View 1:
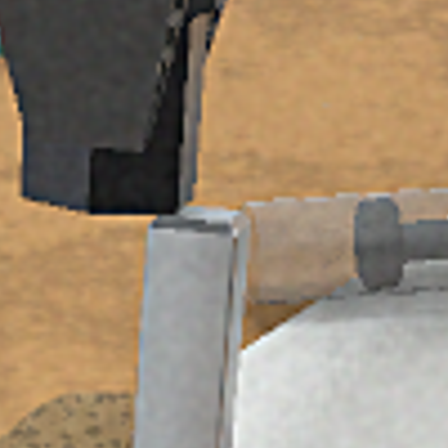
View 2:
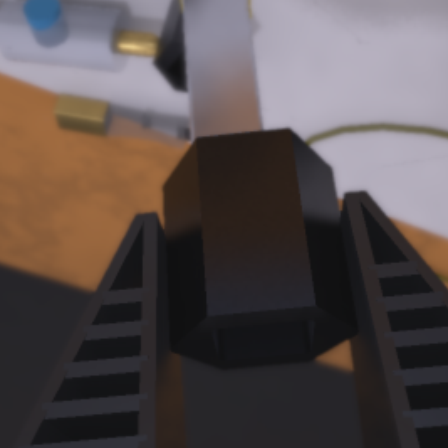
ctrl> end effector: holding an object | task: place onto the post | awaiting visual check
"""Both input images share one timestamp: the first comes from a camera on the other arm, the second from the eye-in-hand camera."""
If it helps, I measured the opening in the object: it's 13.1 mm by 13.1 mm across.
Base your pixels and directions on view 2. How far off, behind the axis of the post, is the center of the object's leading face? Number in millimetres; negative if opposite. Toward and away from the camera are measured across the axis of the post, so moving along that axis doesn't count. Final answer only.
-13.7
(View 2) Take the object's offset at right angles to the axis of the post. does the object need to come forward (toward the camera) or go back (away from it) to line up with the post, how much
back, 13.7 mm
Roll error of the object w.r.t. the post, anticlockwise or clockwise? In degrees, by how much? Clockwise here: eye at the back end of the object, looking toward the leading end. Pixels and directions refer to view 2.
0.0°
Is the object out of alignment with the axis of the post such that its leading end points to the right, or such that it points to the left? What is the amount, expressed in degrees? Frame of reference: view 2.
0.0°
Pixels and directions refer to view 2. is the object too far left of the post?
no
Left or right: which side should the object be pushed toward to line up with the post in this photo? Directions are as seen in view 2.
left
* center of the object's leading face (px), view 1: (108, 199)
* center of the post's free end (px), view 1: (200, 213)
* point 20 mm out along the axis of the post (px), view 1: (211, 67)
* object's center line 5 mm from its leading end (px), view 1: (110, 164)
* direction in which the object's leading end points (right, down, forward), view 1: [-0.06, 0.95, 0.31]
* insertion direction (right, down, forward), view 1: [-0.06, 0.95, 0.31]
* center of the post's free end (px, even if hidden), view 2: (235, 219)
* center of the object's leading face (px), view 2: (246, 175)
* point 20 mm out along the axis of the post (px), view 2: (245, 332)
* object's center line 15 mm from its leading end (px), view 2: (256, 264)
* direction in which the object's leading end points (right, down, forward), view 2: [-0.07, -0.88, 0.47]
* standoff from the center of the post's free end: 0.2 mm
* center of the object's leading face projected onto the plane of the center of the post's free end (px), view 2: (246, 174)
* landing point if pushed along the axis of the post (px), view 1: (108, 200)
